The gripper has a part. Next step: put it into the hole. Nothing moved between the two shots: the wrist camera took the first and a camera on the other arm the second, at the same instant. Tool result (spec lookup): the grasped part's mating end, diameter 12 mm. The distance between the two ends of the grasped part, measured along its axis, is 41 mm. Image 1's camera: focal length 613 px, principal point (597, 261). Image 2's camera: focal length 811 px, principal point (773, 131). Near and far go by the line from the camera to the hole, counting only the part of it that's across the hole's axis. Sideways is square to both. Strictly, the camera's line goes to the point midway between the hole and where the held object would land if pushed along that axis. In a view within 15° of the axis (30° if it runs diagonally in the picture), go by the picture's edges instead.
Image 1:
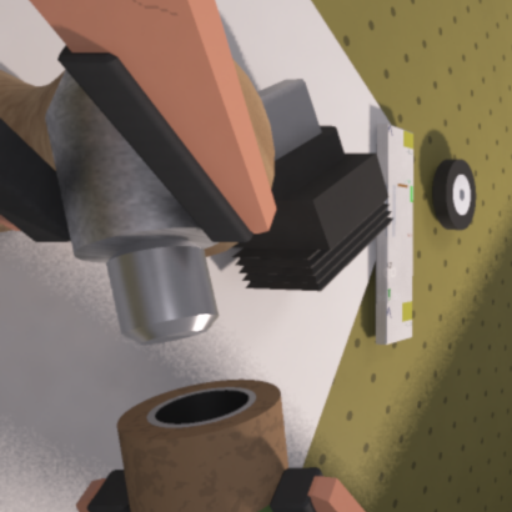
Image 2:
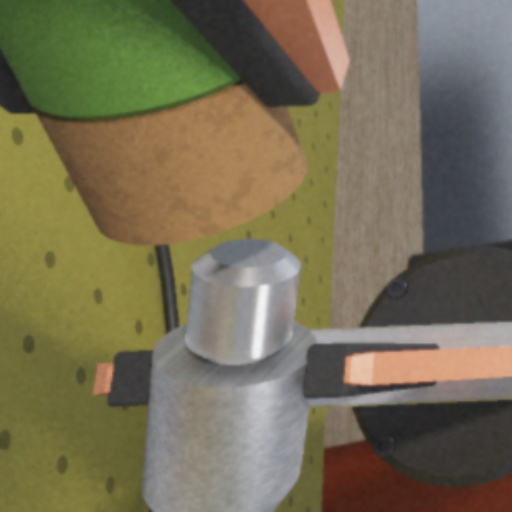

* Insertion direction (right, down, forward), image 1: [-0.01, 0.98, 0.20]
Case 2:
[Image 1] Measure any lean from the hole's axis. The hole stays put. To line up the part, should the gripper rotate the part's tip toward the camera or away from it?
Rotate the tip 22° away from the camera.
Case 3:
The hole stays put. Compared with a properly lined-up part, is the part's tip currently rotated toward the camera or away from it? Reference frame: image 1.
The tip is rotated 22° toward the camera.
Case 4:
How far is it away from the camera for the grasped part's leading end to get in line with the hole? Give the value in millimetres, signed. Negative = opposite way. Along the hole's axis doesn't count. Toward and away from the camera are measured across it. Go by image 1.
2.3
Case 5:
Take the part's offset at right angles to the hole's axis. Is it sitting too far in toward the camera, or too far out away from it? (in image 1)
Too far in toward the camera
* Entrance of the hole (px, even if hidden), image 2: (206, 188)
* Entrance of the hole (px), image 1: (203, 406)
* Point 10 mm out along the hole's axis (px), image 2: (235, 254)
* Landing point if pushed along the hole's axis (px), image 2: (215, 173)
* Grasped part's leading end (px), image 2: (249, 252)
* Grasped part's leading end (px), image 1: (174, 337)
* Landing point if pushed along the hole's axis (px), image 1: (185, 415)
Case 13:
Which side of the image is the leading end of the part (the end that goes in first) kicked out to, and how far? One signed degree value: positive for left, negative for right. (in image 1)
-4°
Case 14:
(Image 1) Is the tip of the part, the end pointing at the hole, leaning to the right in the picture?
Yes
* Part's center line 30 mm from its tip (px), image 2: (227, 449)
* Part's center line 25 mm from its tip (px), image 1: (138, 175)
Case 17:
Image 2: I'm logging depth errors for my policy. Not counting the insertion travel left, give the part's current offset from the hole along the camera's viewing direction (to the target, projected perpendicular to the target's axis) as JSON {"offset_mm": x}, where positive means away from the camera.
{"offset_mm": 3.1}
